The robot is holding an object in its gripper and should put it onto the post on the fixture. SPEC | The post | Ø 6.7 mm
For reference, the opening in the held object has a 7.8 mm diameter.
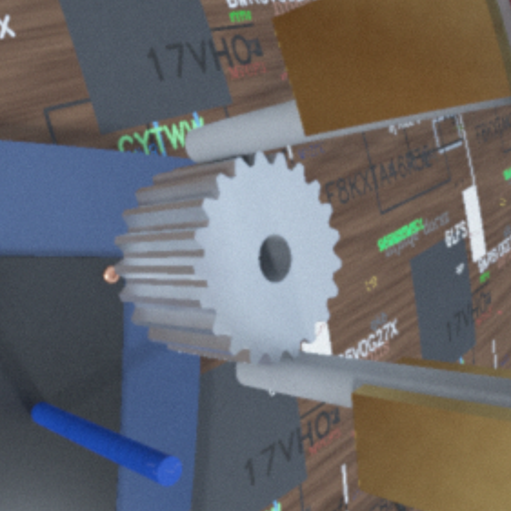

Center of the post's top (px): [169, 471]
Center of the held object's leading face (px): [190, 259]
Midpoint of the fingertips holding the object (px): [229, 257]
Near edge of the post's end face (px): [157, 470]
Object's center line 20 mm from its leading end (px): [265, 258]
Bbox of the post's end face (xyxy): [157, 456, 182, 486]
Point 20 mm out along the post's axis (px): [229, 497]
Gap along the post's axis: 12.6 mm
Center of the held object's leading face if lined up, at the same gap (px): [206, 487]
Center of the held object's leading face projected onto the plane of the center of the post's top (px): [152, 260]

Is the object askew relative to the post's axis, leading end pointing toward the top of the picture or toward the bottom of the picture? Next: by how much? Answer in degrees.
0°

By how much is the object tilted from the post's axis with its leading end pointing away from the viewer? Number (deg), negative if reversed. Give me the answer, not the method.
0

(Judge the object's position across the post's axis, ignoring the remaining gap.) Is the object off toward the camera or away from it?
toward

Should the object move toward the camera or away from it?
away
